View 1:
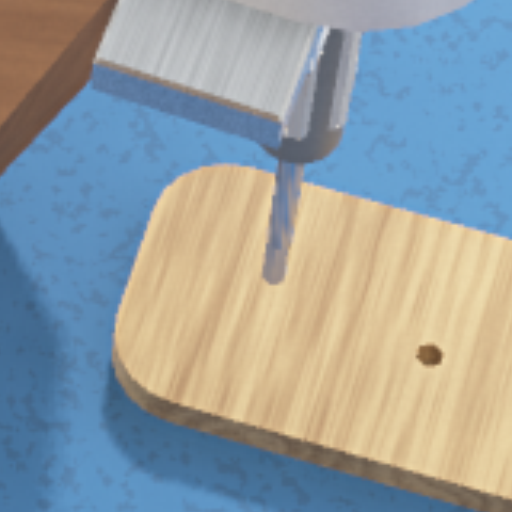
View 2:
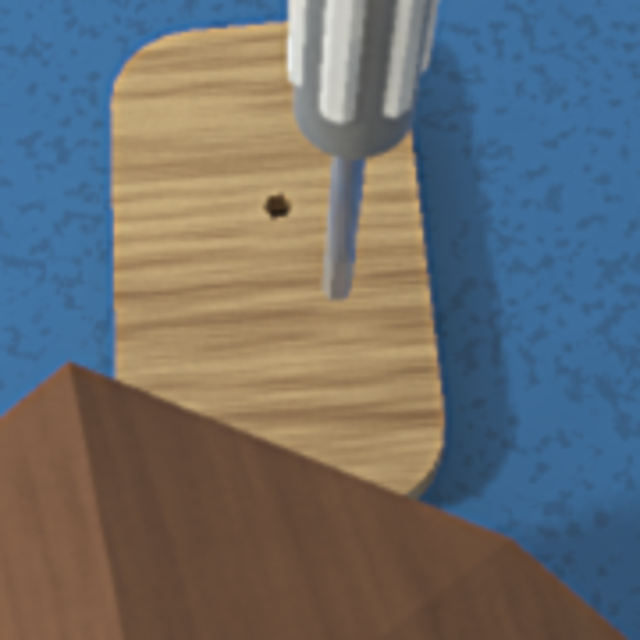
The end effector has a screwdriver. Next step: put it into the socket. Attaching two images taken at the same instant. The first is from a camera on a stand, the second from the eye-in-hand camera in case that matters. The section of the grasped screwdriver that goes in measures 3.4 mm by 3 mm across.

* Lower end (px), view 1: [273, 275]
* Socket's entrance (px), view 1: [430, 355]
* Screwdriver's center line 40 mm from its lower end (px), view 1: [298, 120]
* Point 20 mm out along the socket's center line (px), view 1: [448, 274]
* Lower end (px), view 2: [336, 290]
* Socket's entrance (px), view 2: [278, 206]
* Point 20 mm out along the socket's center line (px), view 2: [267, 126]
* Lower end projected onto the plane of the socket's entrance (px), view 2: [342, 355]
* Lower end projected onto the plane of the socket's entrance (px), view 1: [260, 350]
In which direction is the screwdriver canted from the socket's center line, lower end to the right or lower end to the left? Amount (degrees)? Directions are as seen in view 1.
0°
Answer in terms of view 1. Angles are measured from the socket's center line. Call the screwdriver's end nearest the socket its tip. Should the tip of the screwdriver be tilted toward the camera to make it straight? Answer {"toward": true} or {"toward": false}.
{"toward": true}
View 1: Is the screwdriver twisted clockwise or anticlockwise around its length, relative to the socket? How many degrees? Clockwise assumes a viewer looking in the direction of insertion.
Can't tell exactly from this view: somewhere between 10° clockwise and 22° anticlockwise. I'd look again from closer, or from another side.
